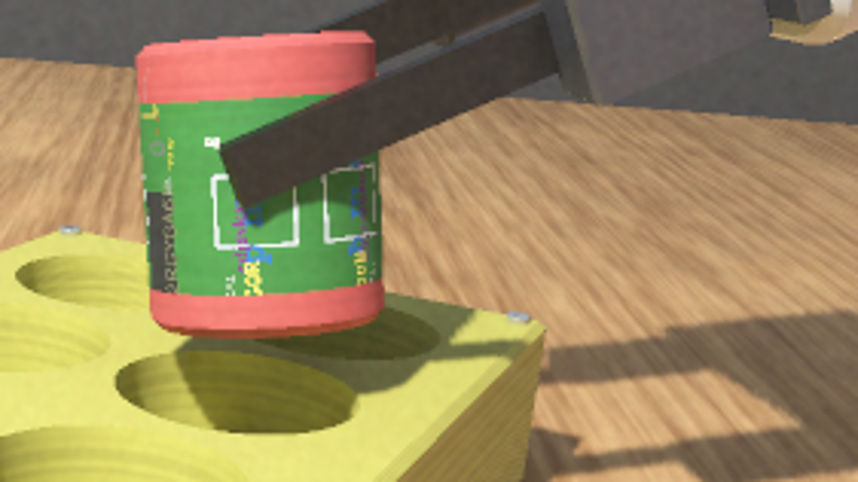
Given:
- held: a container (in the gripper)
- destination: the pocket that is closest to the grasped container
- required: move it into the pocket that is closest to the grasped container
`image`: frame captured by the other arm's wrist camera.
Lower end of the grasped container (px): (267,321)
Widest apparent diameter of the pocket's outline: 247 px
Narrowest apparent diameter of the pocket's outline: 80 px
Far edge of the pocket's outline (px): (241,353)
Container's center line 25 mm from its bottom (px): (261,190)
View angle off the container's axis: 81.6°
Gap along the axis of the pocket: 11.5 mm
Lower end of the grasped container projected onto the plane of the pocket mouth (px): (261,377)
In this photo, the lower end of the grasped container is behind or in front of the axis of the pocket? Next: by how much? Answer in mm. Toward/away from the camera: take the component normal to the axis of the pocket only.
Behind, 8.9 mm
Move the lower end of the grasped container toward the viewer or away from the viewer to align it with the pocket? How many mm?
Toward, 8.9 mm
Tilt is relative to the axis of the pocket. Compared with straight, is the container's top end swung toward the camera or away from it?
The top end is swung away from the camera.
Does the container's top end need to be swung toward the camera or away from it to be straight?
The top end needs to be swung toward the camera.
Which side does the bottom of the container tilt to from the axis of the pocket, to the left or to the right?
Right
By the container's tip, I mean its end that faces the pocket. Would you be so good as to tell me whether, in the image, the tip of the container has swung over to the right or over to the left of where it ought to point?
It has swung 8.4° over to the right.
